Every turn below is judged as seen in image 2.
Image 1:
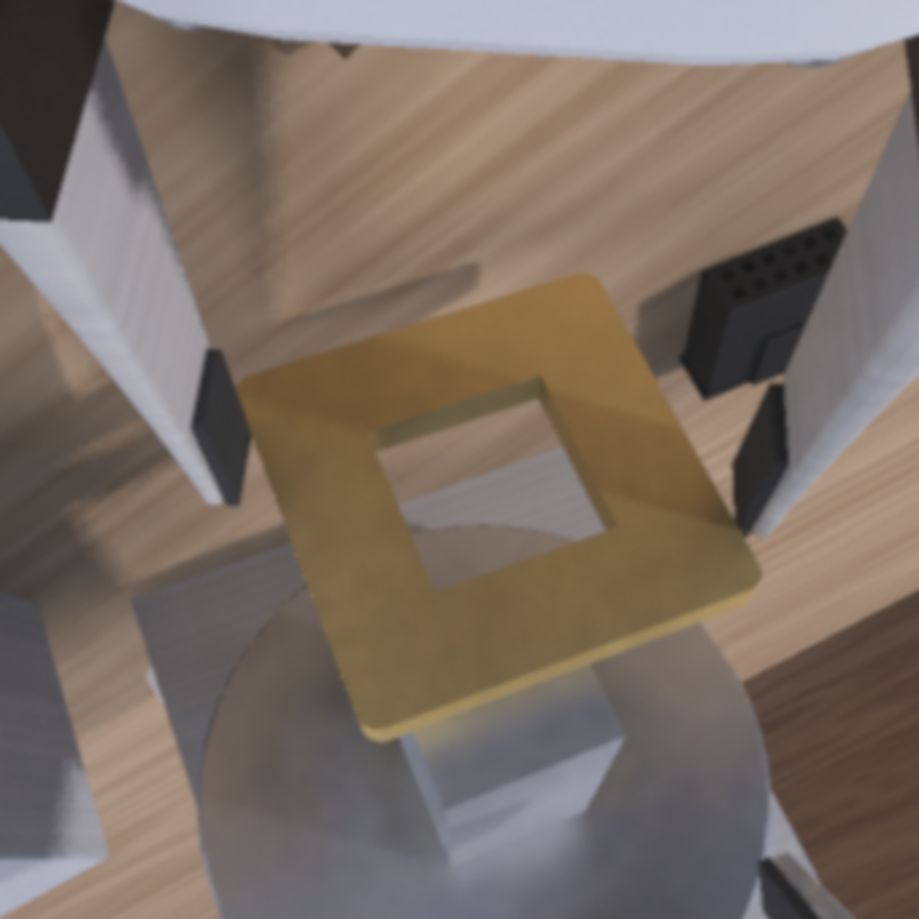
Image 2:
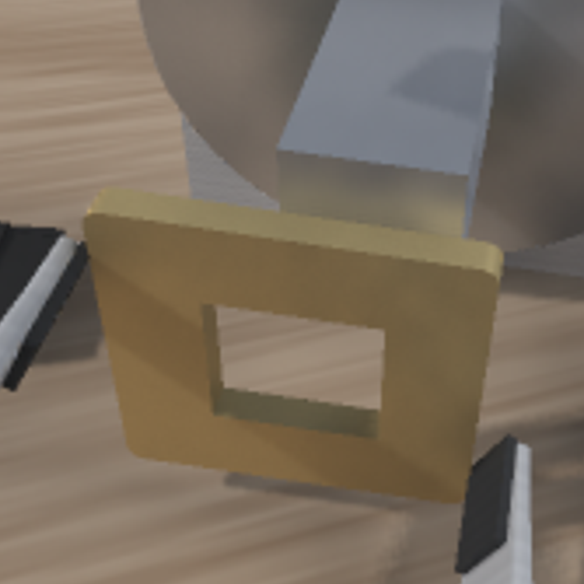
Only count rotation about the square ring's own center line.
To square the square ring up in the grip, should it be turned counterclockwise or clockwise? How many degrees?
Clockwise, 26 deg

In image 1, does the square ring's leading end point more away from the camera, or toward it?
Away
